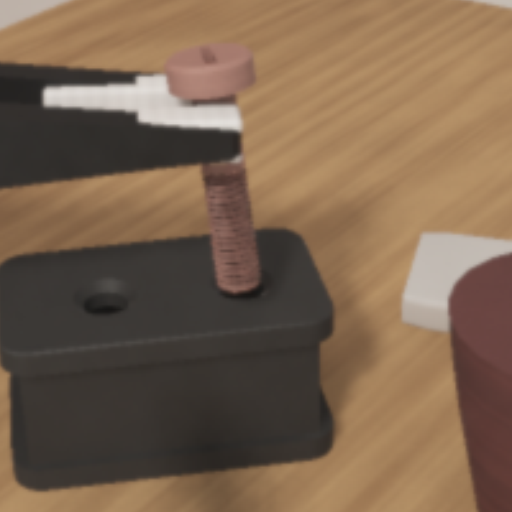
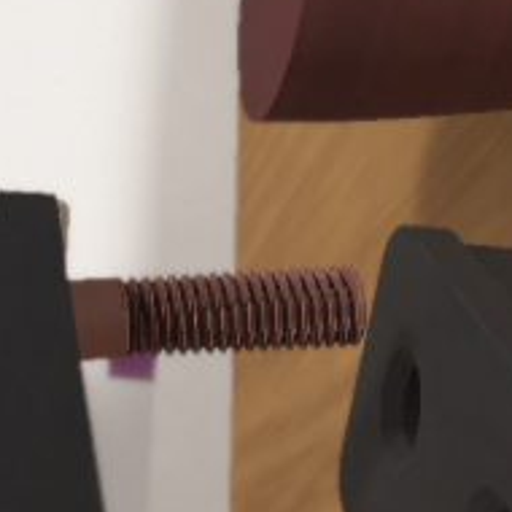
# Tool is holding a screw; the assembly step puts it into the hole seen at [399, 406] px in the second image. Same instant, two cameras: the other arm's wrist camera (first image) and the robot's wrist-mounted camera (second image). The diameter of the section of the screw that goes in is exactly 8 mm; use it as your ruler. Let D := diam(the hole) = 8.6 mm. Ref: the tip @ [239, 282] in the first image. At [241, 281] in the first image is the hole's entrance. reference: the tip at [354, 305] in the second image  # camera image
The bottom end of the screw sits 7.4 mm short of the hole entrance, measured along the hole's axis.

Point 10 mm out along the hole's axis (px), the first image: [240, 236]
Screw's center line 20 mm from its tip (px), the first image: [225, 180]
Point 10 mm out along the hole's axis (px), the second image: [301, 397]
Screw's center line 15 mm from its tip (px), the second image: [198, 313]
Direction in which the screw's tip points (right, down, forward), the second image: [1.00, -0.05, 0.07]
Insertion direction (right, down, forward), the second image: [0.99, 0.09, 0.05]
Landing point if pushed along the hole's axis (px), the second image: [430, 313]
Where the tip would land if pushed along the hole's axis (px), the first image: [240, 316]
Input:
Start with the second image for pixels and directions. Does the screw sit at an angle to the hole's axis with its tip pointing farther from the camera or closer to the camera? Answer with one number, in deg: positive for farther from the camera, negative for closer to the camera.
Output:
1
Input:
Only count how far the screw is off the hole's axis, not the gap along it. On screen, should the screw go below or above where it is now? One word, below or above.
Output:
below
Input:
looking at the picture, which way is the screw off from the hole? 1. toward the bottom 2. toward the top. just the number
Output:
2
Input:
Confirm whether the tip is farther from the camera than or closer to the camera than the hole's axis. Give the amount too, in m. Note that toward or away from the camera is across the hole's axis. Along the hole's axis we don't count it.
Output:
0.0069 m closer
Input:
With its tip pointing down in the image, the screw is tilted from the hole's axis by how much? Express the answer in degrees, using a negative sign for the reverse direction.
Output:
-8
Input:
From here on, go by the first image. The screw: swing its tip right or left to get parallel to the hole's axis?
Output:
Left
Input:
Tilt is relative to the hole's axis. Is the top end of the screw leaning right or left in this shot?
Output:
Left.
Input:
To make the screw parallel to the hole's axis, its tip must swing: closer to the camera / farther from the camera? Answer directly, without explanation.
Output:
Farther
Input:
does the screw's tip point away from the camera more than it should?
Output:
no
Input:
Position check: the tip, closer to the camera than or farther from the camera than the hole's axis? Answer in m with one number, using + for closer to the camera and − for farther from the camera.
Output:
0.0116
